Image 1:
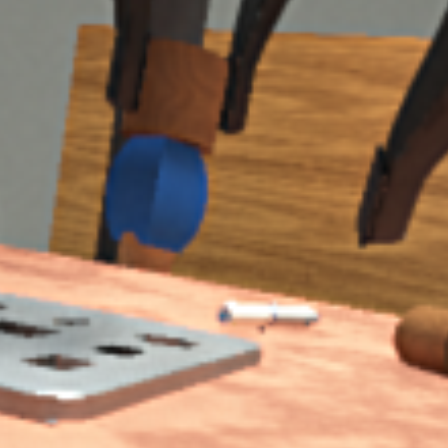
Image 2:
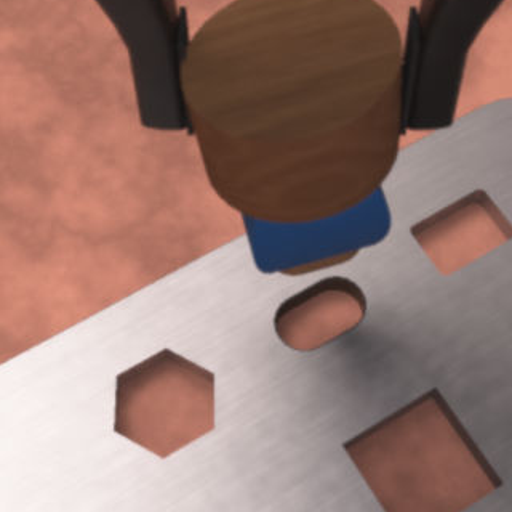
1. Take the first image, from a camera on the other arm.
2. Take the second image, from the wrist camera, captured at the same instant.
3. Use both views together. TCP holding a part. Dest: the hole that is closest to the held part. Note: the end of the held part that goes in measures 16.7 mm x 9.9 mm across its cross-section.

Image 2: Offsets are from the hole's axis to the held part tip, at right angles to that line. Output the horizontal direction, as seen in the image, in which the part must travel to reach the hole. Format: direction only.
right
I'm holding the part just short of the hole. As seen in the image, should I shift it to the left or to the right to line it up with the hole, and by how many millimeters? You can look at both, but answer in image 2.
To the right, 2.4 mm
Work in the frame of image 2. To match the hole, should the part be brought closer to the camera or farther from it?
Closer
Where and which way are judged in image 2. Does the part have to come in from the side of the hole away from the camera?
Yes
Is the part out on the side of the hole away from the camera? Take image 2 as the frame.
Yes
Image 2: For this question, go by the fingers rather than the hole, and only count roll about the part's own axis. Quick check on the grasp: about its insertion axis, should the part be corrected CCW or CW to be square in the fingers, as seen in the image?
CW
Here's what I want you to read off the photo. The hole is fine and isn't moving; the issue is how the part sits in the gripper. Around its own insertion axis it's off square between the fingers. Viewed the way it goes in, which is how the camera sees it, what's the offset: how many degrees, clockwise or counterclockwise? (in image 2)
15.0 degrees counterclockwise
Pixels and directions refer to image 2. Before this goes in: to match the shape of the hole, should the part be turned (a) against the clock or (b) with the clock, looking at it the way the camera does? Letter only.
a
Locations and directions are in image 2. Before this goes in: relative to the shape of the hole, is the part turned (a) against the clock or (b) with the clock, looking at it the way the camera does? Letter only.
b
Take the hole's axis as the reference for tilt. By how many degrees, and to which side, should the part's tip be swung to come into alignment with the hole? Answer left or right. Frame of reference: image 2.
4.9 degrees, left
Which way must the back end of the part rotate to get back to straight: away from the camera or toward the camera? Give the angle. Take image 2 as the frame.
Away from the camera, 3.6°
